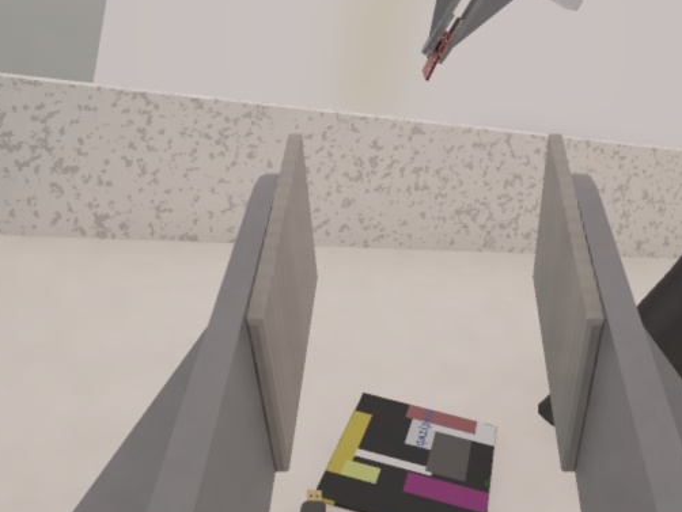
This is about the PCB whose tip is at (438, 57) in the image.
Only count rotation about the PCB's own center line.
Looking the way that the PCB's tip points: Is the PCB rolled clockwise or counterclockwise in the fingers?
Clockwise
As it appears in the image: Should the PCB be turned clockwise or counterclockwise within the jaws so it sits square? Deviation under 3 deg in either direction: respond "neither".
Clockwise
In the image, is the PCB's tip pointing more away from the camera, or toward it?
Toward
